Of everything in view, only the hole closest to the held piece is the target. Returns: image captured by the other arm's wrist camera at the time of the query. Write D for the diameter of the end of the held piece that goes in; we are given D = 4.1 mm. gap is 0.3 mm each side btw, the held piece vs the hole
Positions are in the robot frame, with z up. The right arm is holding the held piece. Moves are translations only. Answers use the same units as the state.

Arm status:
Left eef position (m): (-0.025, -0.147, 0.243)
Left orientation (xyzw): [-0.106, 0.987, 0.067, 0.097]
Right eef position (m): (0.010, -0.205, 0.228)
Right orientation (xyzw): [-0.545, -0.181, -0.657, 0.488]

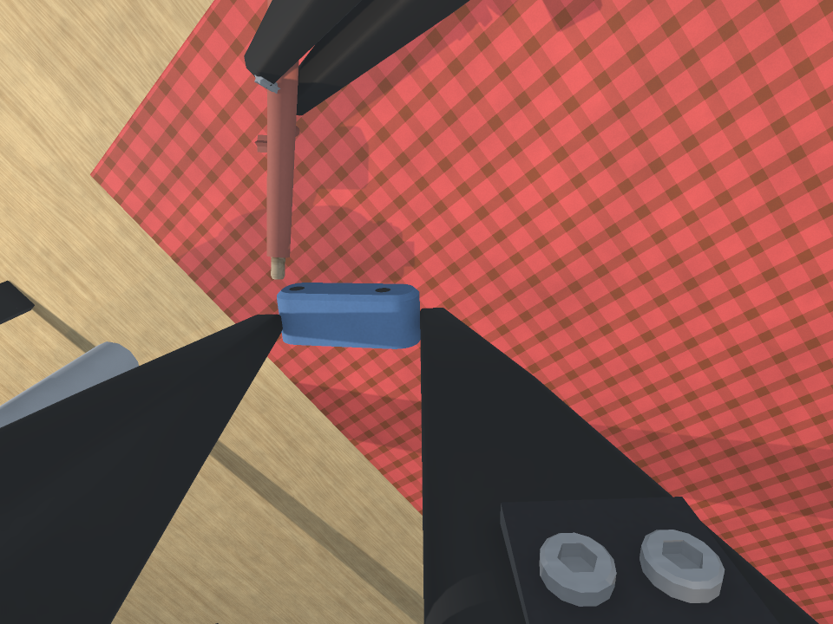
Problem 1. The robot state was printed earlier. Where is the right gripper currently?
(0.010, -0.205, 0.228)
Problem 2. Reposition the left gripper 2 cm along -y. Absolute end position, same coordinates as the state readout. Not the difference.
(-0.025, -0.167, 0.243)
